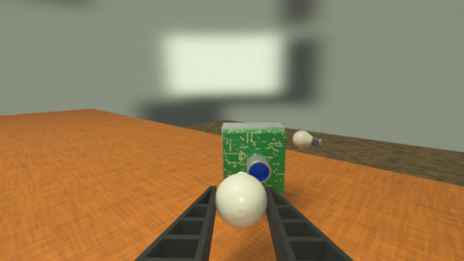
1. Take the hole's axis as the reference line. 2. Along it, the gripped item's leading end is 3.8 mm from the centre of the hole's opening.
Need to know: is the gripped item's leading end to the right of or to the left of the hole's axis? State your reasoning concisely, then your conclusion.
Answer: Leading end at [242, 180], hole at [259, 172]
Gap along the axis ≈ 3.8 mm
Pushed straight in, it lands at [242, 178]
Its miss has a component of 17.6 px to the left
Scale that way ≈ 1.33 px/mm
Offset = 17.6 / 1.33 = 13.2 mm
Answer: left
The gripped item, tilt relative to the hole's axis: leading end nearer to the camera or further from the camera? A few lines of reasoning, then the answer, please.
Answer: Leading end at [242, 180]
30 mm back along its center line: [241, 198]
If it were straight, that would be at [243, 202]
The difference has a component of 4.4 px nearer to the camera
At about 1.52 px/mm, that's 4.4 / 1.52 = 2.9 mm
Its rear end leans asin(2.9 / 30) = 6° that way, so its leading end points further from the camera
Answer: further
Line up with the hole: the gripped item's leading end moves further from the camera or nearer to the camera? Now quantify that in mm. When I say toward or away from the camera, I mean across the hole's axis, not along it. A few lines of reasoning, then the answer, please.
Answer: Leading end at [242, 180], hole at [259, 172]
Gap along the axis ≈ 3.8 mm
Pushed straight in, it lands at [242, 178]
Its miss has a component of 3.4 px further from the camera
Scale that way ≈ 1.24 px/mm
Offset = 3.4 / 1.24 = 2.7 mm
Answer: nearer, 2.7 mm
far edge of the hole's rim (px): [260, 181]
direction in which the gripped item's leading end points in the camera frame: [0.07, -0.12, 0.99]
